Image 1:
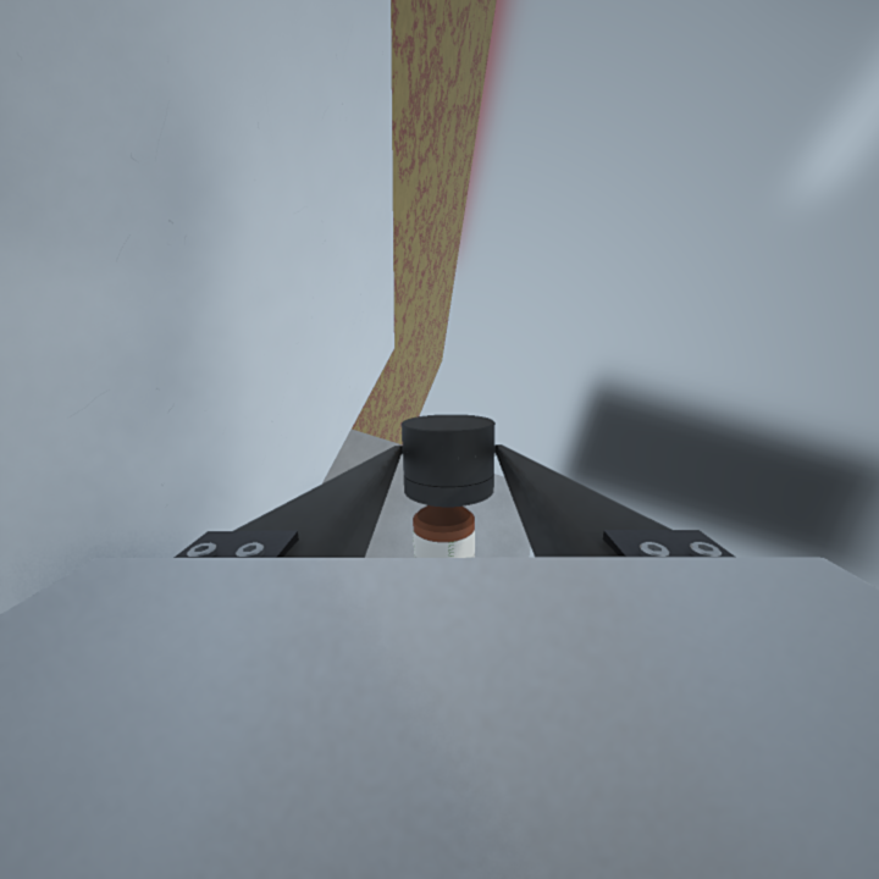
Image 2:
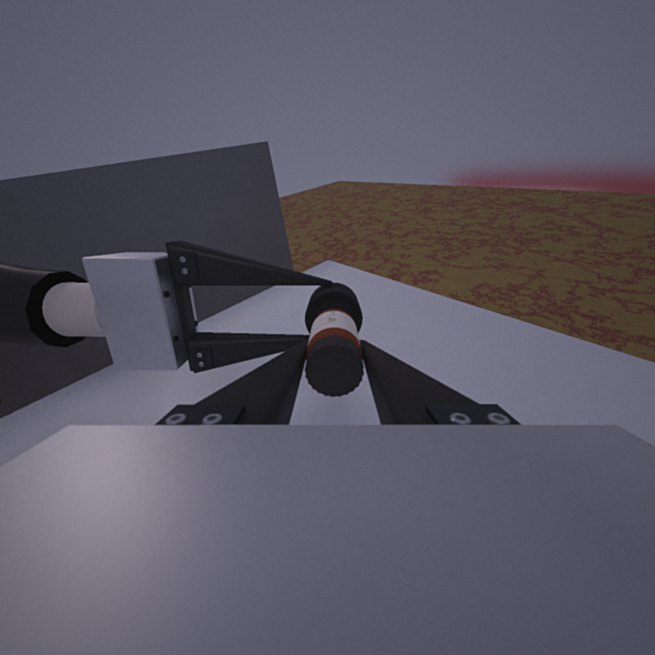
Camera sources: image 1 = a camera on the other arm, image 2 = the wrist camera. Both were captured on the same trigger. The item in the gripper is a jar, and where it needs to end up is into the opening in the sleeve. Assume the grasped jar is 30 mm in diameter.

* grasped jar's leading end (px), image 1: (443, 513)
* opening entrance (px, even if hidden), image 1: (448, 488)
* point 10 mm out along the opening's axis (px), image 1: (449, 508)
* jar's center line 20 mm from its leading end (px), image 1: (444, 551)
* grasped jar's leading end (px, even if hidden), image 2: (333, 329)
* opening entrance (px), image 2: (333, 319)
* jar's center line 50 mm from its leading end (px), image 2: (334, 364)
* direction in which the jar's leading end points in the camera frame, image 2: [0.02, -0.35, 0.94]
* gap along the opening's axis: 12.8 mm
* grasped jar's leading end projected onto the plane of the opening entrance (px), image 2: (333, 322)
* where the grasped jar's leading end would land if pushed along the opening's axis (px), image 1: (443, 488)
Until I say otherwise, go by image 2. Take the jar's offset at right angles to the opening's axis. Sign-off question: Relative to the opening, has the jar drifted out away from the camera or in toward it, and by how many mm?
Out away from the camera, 2.6 mm
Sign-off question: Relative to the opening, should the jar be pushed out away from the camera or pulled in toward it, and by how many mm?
In toward the camera, 2.6 mm
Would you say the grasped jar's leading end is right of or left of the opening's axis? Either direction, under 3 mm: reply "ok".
ok
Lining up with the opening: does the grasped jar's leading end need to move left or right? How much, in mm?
left, 0.1 mm
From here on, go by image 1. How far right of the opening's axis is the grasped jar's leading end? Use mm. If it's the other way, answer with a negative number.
-2.6
